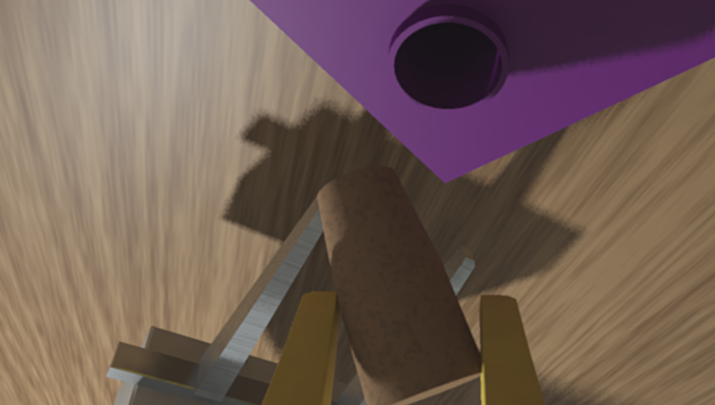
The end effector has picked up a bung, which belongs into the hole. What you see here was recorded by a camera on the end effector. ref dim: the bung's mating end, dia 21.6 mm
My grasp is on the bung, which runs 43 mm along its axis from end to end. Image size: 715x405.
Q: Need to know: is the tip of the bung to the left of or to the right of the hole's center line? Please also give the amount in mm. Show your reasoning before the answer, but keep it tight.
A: Tip at (357, 186), hole at (447, 68)
Gap along the axis ≈ 20.2 mm
Pushed straight in, it lands at (367, 119)
Its miss has a component of 74.1 px left
Scale that way ≈ 4.63 px/mm
Offset = 74.1 / 4.63 = 16.0 mm
Answer: 16.0 mm left
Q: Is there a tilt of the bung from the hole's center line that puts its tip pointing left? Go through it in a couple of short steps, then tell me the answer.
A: Tip at (357, 186)
30 mm back along its center line: (405, 325)
If it were straight, that would be at (336, 315)
The difference has a component of 68.6 px right
At about 5.49 px/mm, that's 68.6 / 5.49 = 12.5 mm
Its rear end leans asin(12.5 / 30) = 25° that way, so its tip points left
Answer: Yes
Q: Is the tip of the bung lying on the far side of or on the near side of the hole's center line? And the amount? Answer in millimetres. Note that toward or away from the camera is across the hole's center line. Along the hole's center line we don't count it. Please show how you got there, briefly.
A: Tip at (357, 186), hole at (447, 68)
Gap along the axis ≈ 20.2 mm
Pushed straight in, it lands at (367, 119)
Its miss has a component of 59.1 px to the far side
Scale that way ≈ 3.56 px/mm
Offset = 59.1 / 3.56 = 16.6 mm
Answer: 16.6 mm to the far side
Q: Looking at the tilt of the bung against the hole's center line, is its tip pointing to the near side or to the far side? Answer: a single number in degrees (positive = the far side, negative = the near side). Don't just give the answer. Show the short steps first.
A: If it were straight, the bung would be seen about 49° from end-on
It's seen about 68° from end-on
Its rear end leans 68 - 49 = 19° to the far side, so its tip points to the near side
Answer: -19
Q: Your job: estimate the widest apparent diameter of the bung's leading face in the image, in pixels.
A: 82
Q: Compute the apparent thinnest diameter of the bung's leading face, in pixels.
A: 30
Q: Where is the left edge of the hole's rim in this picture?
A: (393, 62)
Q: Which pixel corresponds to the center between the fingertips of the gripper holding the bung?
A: (409, 300)
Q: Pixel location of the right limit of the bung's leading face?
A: (395, 174)
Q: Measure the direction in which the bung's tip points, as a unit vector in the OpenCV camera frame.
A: [-0.33, -0.88, 0.33]
